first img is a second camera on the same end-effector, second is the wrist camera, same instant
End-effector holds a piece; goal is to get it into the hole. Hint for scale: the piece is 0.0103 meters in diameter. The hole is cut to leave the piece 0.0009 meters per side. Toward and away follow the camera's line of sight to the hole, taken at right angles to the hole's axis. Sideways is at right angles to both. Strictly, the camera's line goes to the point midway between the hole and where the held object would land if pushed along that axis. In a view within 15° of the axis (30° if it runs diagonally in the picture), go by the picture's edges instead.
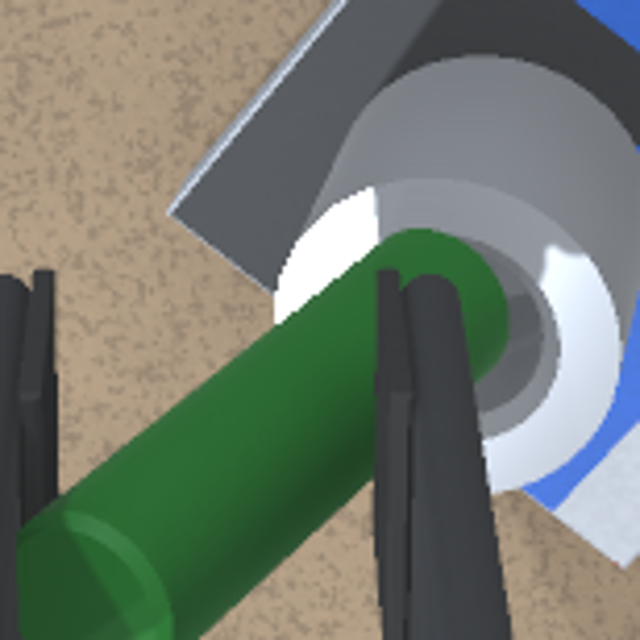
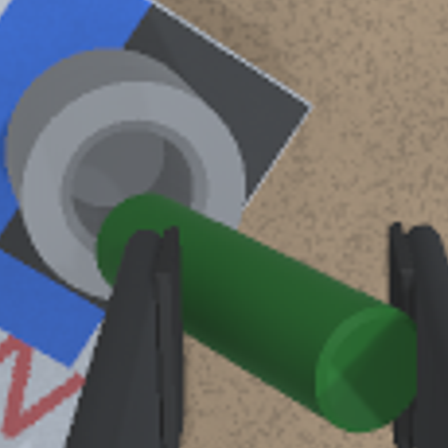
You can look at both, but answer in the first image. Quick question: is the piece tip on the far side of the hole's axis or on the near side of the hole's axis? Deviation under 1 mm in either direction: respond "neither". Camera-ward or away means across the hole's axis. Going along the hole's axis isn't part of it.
near side

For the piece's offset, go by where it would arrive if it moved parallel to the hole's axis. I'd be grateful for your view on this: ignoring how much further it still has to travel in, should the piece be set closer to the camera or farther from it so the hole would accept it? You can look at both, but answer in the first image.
farther

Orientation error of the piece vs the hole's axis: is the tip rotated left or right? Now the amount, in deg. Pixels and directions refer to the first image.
right, 17°

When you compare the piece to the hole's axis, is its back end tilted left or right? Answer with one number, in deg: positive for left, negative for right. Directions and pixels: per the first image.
17

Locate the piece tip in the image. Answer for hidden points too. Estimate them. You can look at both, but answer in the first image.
[439, 302]

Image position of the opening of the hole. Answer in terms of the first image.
[445, 339]

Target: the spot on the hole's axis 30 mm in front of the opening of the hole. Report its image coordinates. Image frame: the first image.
[357, 588]

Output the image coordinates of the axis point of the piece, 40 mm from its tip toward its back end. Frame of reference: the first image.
[93, 598]

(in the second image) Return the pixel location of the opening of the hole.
[134, 193]

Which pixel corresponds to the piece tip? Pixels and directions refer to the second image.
[141, 243]

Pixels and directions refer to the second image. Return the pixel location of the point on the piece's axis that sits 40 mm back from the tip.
[367, 368]

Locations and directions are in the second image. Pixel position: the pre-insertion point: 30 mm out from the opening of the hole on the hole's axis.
[189, 280]

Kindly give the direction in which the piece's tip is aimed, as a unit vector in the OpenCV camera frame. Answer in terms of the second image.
[-0.50, -0.27, 0.82]

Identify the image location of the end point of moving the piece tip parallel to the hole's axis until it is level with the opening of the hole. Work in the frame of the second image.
[135, 234]

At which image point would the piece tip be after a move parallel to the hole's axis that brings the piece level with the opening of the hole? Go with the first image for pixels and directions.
[447, 279]
